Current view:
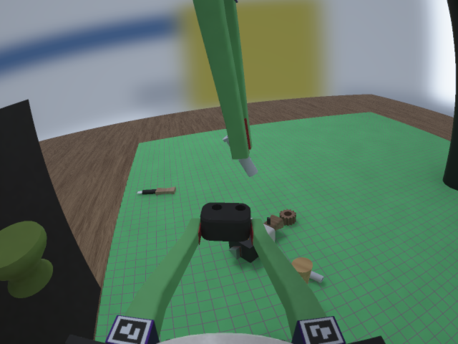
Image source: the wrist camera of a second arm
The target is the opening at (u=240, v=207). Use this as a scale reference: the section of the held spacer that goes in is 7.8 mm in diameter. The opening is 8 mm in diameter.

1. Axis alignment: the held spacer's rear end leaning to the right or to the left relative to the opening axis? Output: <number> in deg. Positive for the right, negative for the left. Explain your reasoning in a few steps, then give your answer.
Tip at [253, 173]
10 mm back along its center line: [246, 162]
If it were straight, that would be at [253, 160]
The difference has a component of 7.8 px to the left
At about 1.44 px/mm, that's 7.8 / 1.44 = 5.4 mm
Its rear end leans asin(5.4 / 10) = 33° that way, so its tip points to the right
=> -33
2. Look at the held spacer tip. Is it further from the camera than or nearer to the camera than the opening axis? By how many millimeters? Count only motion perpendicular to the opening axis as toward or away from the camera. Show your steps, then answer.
Tip at [253, 173], opening at [240, 207]
Gap along the axis ≈ 27.8 mm
Pushed straight in, it lands at [251, 206]
Its miss has a component of 1.6 px further from the camera
Scale that way ≈ 0.72 px/mm
Offset = 1.6 / 0.72 = 2.2 mm
=> 2.2 mm further
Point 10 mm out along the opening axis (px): [240, 196]
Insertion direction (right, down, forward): [0.00, 0.91, 0.42]
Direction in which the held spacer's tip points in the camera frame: [0.53, 0.81, 0.26]
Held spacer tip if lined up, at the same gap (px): [241, 174]
